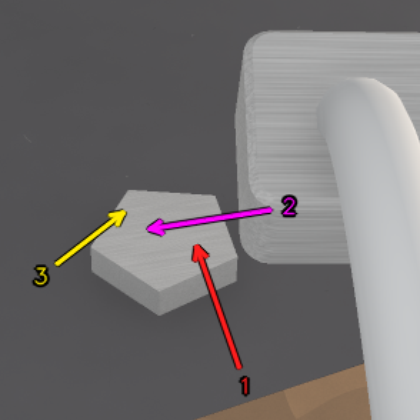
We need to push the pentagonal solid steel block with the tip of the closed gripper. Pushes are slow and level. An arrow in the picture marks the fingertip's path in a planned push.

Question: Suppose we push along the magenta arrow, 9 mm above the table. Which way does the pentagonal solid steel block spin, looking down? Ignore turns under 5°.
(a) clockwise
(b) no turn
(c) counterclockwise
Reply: c
